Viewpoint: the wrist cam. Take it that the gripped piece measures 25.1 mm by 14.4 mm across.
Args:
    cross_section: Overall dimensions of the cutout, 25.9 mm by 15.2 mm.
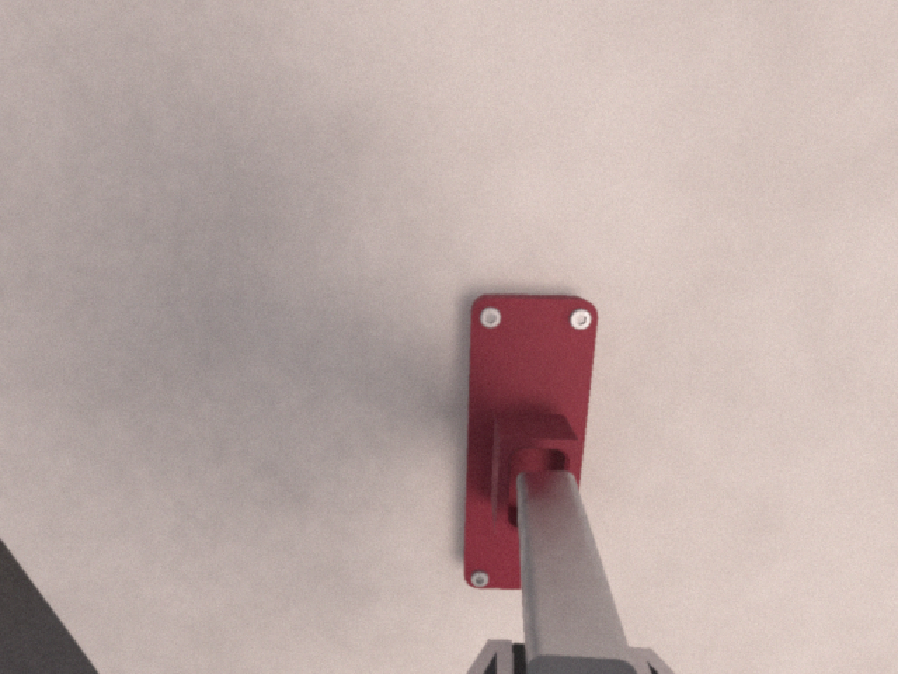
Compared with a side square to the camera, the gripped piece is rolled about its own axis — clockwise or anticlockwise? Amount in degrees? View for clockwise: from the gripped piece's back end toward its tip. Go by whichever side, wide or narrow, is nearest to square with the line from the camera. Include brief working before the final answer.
Across its tip, its midline runs from (517, 516) to (576, 517)
Square to the camera, that would run from (518, 519) to (575, 514)
So it's rolled about 7° clockwise
Answer: clockwise, 7°
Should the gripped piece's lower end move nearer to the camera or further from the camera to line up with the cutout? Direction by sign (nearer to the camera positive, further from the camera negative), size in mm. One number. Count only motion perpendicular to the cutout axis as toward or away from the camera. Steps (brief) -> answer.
Tip at (546, 516), cutout at (536, 491)
Gap along the axis ≈ 13.7 mm
Pushed straight in, it lands at (536, 484)
Its miss has a component of 6.9 px nearer to the camera
Scale that way ≈ 3.07 px/mm
Offset = 6.9 / 3.07 = 2.2 mm
Answer: -2.2
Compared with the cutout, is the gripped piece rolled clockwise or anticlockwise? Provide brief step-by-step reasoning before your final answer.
Across its tip, its midline runs from (517, 516) to (576, 517)
Matched to the cutout, that would run from (517, 513) to (576, 519)
So it's rolled about 5° anticlockwise
Answer: anticlockwise
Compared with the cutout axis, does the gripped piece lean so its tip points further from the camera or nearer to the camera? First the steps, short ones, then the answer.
If it were straight, the gripped piece would be seen about 39° from end-on
It's seen about 35° from end-on
Its back end leans 39 - 35 = 4° nearer to the camera, so its tip points further from the camera
Answer: further
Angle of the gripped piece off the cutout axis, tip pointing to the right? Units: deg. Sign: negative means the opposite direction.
+5
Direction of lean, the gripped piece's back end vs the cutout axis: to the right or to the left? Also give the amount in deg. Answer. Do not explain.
left, 5°
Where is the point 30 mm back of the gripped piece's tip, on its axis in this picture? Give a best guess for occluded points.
(563, 619)
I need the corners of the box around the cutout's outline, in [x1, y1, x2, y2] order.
[507, 449, 567, 530]
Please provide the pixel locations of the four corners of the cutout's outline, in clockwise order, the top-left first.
(512, 449), (567, 451), (559, 530), (507, 529)
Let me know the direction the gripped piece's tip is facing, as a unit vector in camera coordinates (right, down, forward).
[0.13, -0.20, 0.97]
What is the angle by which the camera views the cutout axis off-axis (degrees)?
36°
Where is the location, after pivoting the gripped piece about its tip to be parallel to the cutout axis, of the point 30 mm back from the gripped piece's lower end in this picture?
(580, 628)
